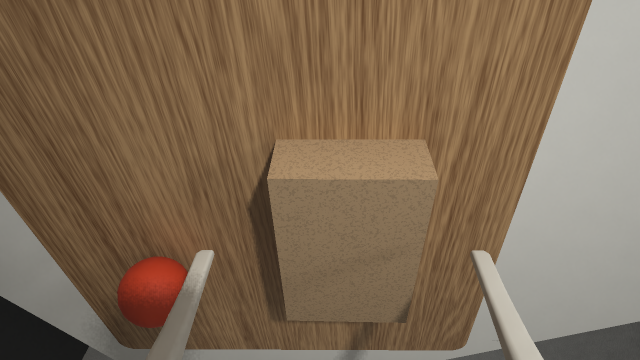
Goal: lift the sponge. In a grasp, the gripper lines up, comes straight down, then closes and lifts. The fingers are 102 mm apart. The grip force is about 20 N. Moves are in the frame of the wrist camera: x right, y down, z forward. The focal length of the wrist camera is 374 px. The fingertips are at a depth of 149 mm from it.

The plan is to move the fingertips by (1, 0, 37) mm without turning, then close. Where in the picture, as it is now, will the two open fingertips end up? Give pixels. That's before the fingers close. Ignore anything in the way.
(235, 239) and (441, 239)

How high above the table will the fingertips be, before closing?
13 mm

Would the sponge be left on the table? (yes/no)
no

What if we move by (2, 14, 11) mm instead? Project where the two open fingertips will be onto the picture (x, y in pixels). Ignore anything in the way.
(226, 279) and (465, 281)

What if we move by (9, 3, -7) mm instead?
(232, 263) and (502, 264)

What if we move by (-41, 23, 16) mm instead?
(132, 296) and (360, 298)

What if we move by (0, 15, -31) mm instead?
(186, 317) and (510, 320)
